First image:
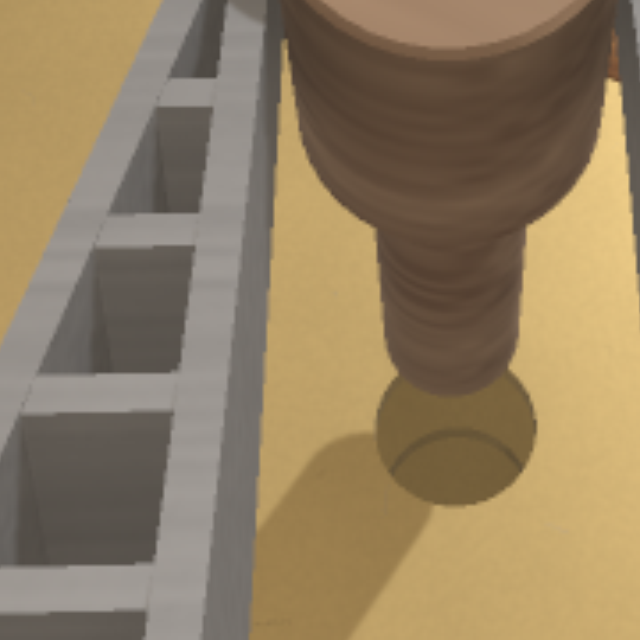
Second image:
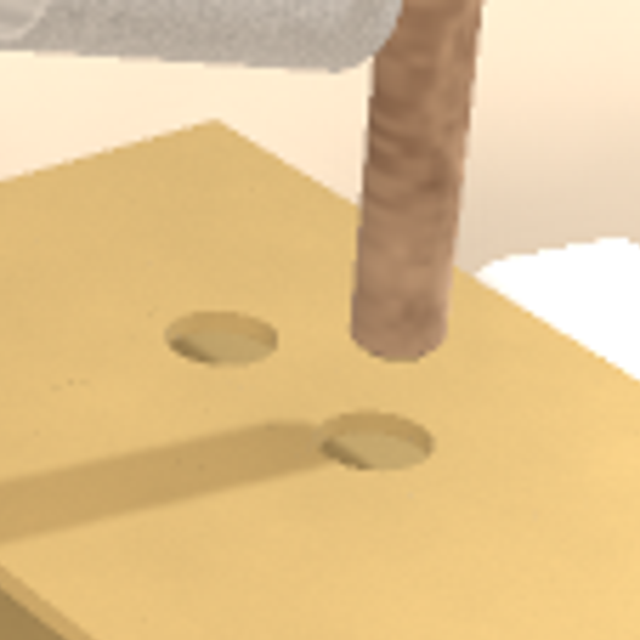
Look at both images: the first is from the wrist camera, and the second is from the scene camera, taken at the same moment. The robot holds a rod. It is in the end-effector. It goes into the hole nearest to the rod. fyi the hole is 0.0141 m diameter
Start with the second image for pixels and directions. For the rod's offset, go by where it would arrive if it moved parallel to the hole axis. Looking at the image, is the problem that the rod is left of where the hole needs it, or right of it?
It's right of it.

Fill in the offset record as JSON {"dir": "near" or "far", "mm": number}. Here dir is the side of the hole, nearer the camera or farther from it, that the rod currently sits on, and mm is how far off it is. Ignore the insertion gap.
{"dir": "far", "mm": 4}

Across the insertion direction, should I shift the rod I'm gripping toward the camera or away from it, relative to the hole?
I should shift it toward the camera.

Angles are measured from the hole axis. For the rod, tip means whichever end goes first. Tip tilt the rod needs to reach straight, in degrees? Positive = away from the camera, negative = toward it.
-3.2°

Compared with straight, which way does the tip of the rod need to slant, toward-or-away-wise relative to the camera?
Toward the camera

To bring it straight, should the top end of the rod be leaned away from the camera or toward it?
Lean it 3.2 degrees away from the camera.
